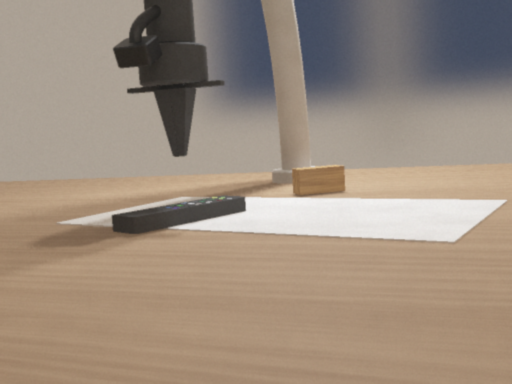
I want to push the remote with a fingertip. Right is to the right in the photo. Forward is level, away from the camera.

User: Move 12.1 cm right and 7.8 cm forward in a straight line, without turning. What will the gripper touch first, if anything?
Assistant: Nothing
